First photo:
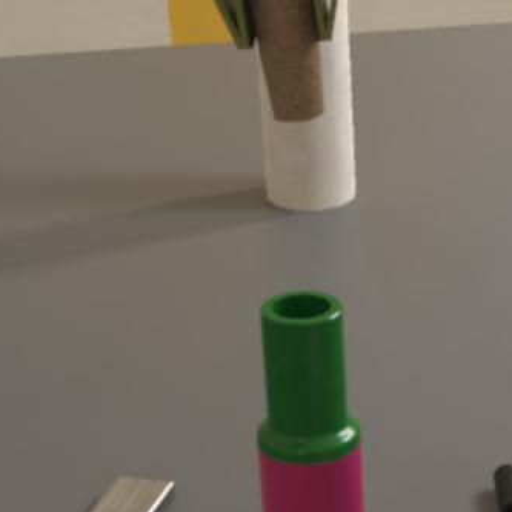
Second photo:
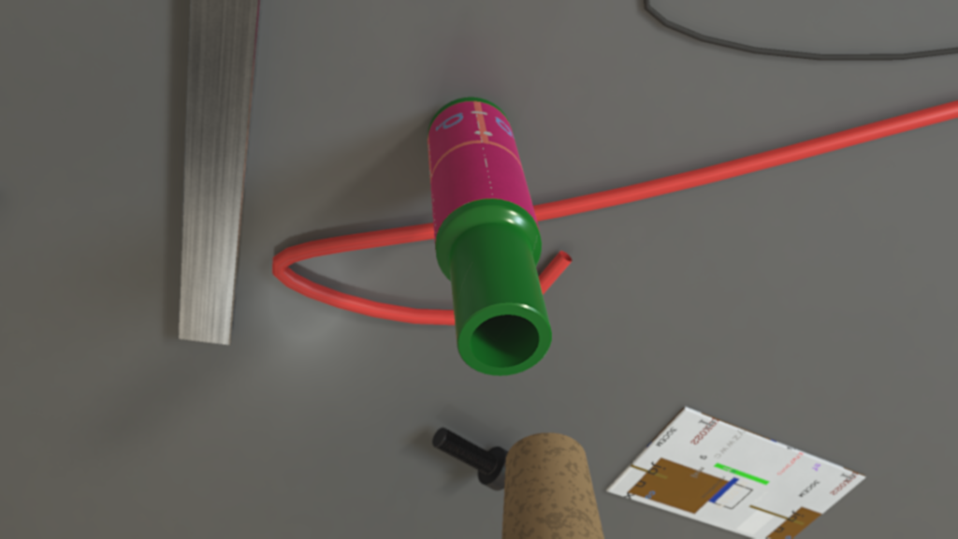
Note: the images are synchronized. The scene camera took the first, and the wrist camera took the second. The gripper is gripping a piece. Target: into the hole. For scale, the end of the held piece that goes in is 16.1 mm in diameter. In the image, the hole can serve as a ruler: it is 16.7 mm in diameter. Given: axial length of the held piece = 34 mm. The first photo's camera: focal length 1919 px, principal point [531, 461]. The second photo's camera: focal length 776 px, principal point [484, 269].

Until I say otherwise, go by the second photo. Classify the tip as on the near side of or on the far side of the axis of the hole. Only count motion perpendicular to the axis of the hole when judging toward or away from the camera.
near side
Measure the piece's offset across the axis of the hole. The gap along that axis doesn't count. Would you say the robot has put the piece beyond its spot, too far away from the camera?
No
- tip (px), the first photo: [299, 113]
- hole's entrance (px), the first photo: [301, 306]
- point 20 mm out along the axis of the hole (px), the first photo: [297, 240]
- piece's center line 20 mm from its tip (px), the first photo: [288, 42]
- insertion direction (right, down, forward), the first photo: [0.00, 0.87, 0.48]
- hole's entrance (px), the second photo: [504, 341]
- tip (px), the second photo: [545, 460]
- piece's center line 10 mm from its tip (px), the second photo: [549, 508]
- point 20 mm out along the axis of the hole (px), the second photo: [515, 401]
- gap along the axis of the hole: 50.4 mm
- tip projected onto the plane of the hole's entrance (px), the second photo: [511, 287]
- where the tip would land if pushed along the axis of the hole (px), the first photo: [308, 283]
